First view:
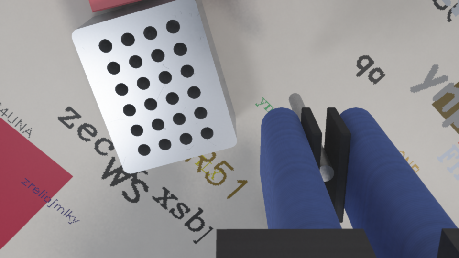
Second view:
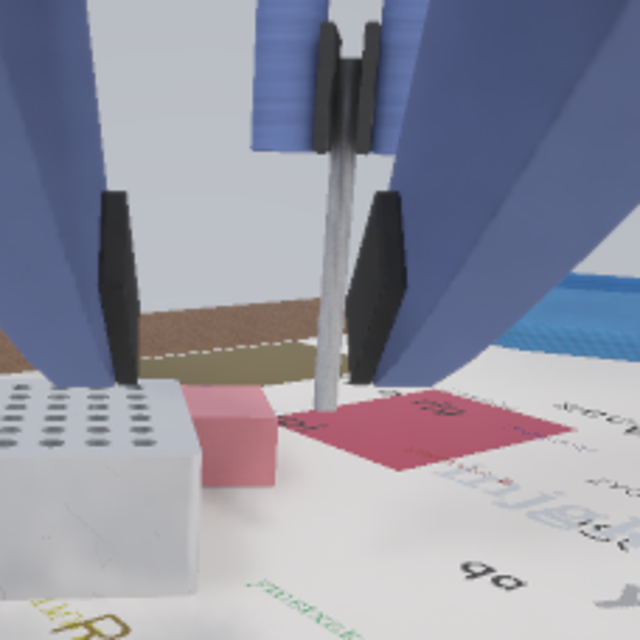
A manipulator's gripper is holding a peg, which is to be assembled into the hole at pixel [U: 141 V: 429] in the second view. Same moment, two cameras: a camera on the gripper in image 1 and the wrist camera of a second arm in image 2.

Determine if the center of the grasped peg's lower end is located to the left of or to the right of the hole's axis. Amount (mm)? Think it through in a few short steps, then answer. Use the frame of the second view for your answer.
Tip at (324, 408), hole at (141, 429)
Gap along the axis ≈ 4.7 mm
Pushed straight in, it lands at (323, 432)
Its miss has a component of 181.3 px to the right
Scale that way ≈ 5.38 px/mm
Offset = 181.3 / 5.38 = 33.7 mm
Final answer: right, 33.7 mm

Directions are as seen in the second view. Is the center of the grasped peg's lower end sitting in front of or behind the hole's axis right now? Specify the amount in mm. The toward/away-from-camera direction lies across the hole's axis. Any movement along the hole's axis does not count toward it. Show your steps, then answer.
The second view: tip at (324, 408), hole at (141, 429)
The first view: tip at (294, 99), hole at (200, 113)
Let g be the gap along the axis, d the offset away from the second view's camera, and s the offset to the right in the second view
s ≈ 33.7 mm
In the second view it looks 4.2 mm out along the axis: 0.96 g + 0.28 d - 0.03 s = 4.2
In the first view it looks -8.7 mm out along the axis: 0.34 g - 0.91 d - 0.24 s = -8.7
Solving: g = 4.7 mm, d = 2.4 mm
Final answer: behind, 2.4 mm

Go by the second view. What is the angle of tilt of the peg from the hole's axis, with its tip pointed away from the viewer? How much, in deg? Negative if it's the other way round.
0
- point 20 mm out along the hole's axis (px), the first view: (198, 133)
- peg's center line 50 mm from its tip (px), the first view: (319, 158)
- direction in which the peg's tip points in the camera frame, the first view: [-0.01, -0.36, 0.93]
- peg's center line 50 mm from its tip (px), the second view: (346, 116)
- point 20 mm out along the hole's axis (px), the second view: (142, 321)
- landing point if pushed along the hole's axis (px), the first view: (293, 95)

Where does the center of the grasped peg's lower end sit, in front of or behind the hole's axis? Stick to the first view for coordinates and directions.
in front

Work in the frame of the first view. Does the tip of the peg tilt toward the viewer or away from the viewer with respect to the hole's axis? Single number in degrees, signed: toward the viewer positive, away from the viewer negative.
0
